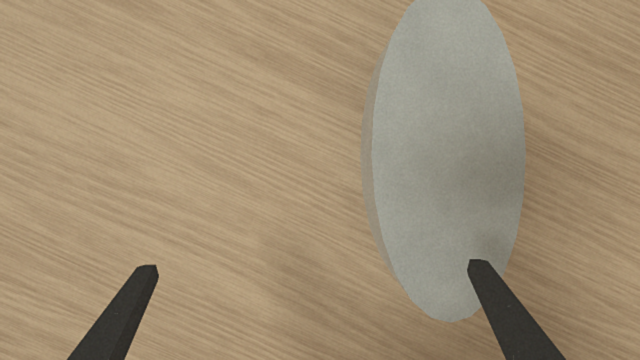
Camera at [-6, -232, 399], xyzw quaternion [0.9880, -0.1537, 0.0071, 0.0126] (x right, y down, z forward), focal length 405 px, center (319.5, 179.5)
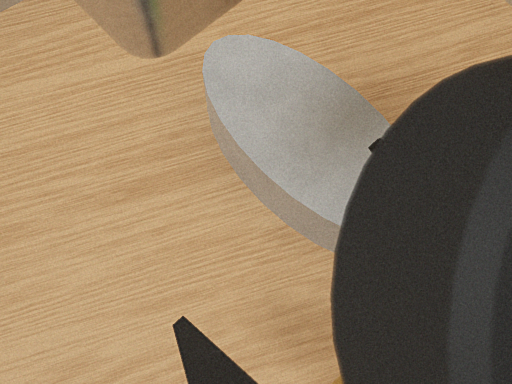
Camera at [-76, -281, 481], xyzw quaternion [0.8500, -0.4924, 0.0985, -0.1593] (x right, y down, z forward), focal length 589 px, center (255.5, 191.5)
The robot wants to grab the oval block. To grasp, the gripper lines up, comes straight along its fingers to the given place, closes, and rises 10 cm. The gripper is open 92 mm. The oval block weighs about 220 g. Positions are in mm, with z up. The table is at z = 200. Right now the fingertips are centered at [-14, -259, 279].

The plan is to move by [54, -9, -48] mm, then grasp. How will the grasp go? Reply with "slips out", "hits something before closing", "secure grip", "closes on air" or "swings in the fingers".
secure grip
